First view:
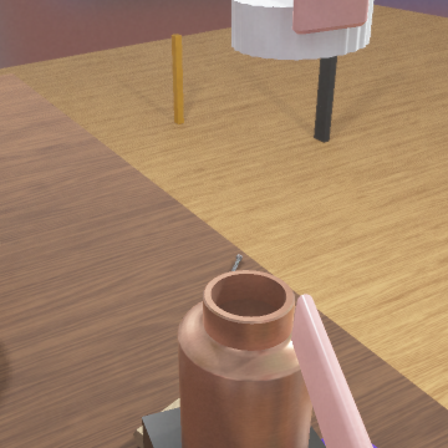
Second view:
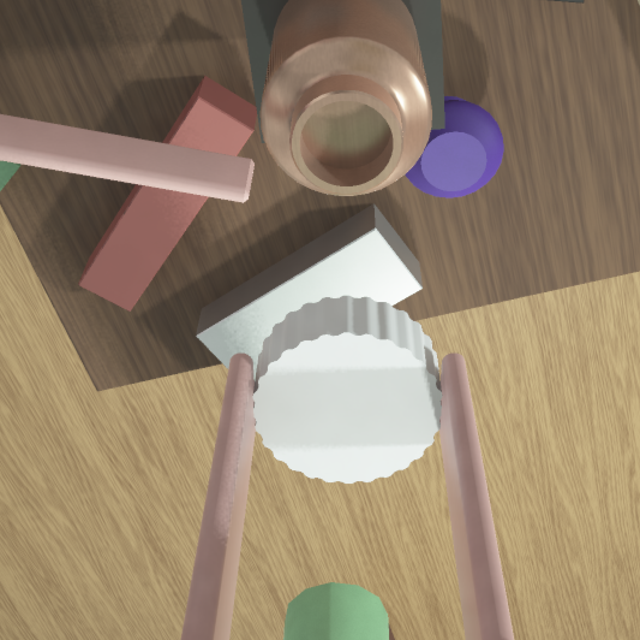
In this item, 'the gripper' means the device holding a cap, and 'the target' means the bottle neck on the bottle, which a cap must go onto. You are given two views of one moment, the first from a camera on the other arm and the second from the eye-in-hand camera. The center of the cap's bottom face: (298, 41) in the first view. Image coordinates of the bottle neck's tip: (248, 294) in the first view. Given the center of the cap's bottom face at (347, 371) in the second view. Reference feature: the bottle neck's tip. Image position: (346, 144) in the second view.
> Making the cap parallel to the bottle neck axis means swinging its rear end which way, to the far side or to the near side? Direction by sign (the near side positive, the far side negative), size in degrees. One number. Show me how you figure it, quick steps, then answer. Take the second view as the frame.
If it were straight, the cap would be seen about 38° from end-on
It's seen about 37° from end-on
Its rear end leans 38 - 37 = 1° to the near side, so its leading end points to the far side
=> -1
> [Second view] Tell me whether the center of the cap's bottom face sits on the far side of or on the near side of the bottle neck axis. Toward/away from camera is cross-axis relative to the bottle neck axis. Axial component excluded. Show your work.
The second view: leading end at (347, 371), bottle neck at (346, 144)
The first view: leading end at (298, 41), bottle neck at (248, 294)
Let g be the gap along the axis, d the offset away from the second view's camera, and s the offset to the right in the second view
s ≈ -0.4 mm
In the second view it looks 41.7 mm out along the axis: 0.42 g + 0.91 d = 41.7
In the first view it looks 63.8 mm out along the axis: 0.82 g + 0.21 d + 0.54 s = 63.8
Solving: g = 75.2 mm, d = 11.1 mm
=> Far side
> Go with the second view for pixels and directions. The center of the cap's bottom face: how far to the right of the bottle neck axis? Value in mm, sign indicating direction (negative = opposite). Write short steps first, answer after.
Leading end at (347, 371), bottle neck at (346, 144)
Gap along the axis ≈ 75.6 mm
Pushed straight on, it lands at (345, 185)
Its miss has a component of 1.6 px left
Scale that way ≈ 4.02 px/mm
Offset = 1.6 / 4.02 = 0.4 mm
=> -0.4
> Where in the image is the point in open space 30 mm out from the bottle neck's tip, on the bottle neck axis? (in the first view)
(251, 208)
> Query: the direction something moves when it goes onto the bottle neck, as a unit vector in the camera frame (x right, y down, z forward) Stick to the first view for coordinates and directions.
[0.06, 0.86, 0.50]
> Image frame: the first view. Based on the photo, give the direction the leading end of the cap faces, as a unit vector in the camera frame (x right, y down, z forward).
[0.08, 0.86, 0.51]
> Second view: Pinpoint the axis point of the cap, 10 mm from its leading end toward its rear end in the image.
(347, 405)
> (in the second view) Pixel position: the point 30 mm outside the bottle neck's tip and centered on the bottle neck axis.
(347, 202)
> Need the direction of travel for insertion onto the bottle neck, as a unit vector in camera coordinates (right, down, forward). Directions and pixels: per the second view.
[-0.01, -0.53, 0.85]
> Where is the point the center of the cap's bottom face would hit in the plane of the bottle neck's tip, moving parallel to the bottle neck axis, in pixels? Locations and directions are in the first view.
(282, 288)
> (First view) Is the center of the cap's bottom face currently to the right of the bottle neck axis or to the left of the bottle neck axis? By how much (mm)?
Right, 10.3 mm
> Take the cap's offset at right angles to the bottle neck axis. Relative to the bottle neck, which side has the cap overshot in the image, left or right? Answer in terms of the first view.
Right
